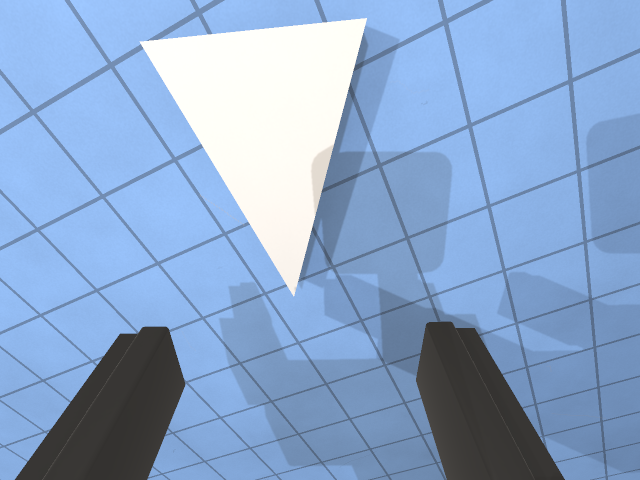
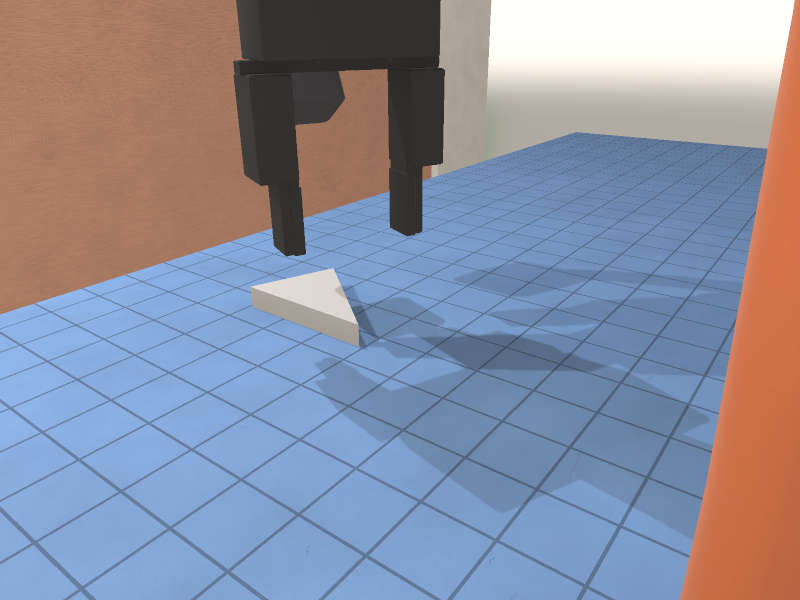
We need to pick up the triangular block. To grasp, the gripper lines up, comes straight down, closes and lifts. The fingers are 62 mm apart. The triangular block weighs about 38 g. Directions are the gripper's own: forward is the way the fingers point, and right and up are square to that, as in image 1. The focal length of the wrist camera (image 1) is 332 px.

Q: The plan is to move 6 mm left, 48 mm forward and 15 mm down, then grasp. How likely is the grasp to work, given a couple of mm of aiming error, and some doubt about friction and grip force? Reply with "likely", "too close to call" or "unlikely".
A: too close to call

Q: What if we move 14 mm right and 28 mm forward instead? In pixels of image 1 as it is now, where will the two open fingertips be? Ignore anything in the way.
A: (250, 290) and (438, 287)
